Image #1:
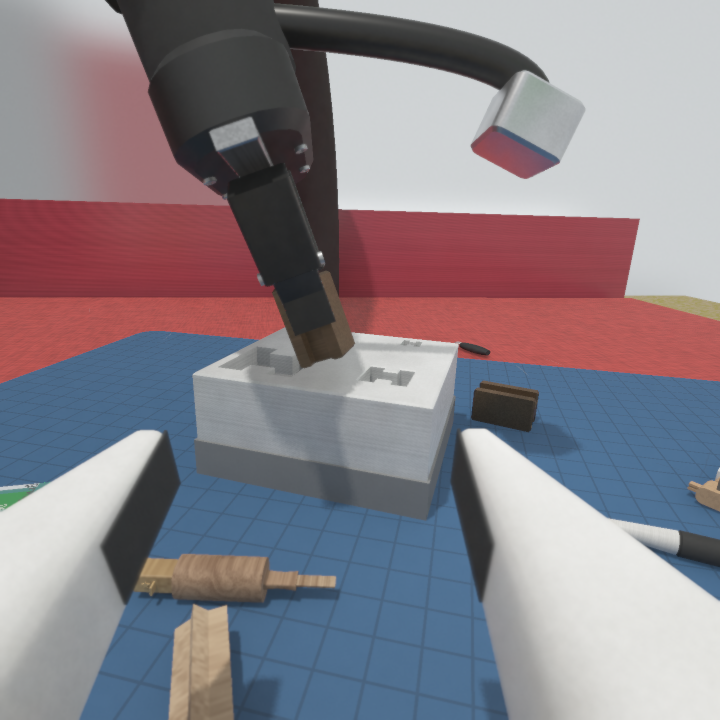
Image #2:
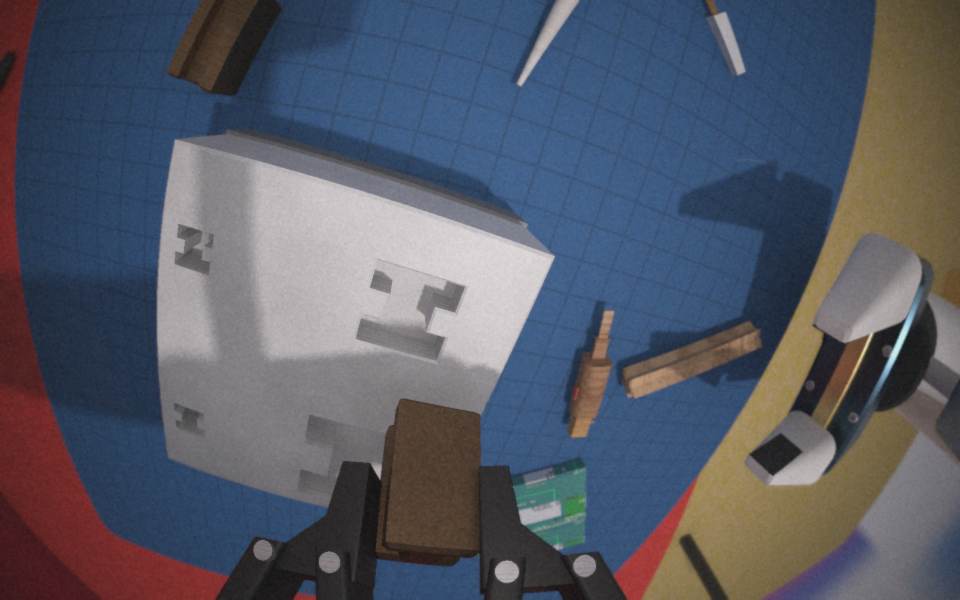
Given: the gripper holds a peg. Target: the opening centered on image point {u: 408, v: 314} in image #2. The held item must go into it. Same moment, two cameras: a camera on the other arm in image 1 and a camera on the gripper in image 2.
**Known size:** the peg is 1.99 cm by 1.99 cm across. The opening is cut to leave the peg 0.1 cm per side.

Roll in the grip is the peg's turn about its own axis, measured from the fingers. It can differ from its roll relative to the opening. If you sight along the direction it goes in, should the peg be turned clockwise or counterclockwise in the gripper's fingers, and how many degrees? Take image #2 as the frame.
Counterclockwise, 20 degrees
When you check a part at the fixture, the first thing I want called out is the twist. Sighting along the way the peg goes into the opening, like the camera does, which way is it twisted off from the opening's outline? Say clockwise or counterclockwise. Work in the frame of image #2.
counterclockwise
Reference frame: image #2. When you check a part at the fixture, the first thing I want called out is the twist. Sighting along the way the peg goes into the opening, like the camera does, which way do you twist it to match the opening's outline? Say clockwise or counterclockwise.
clockwise
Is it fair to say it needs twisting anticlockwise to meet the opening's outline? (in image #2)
No
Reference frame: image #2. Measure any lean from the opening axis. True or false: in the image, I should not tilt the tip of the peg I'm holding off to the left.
False
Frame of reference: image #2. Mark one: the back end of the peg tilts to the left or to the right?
left
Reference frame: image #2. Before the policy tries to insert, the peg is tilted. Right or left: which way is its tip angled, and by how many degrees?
Right, 6 degrees
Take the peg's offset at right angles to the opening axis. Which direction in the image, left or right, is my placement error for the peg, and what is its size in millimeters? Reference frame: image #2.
Right, 4.7 mm
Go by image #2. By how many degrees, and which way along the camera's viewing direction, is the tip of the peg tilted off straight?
21° toward the camera
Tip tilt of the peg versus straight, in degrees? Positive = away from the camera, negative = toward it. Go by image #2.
-21°
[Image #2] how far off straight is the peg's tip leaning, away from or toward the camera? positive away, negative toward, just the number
-21°
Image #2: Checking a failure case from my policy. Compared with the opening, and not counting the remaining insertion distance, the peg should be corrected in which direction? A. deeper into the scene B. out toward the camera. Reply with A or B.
B
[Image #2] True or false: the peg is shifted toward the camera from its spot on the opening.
False
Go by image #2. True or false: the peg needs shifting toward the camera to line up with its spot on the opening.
True
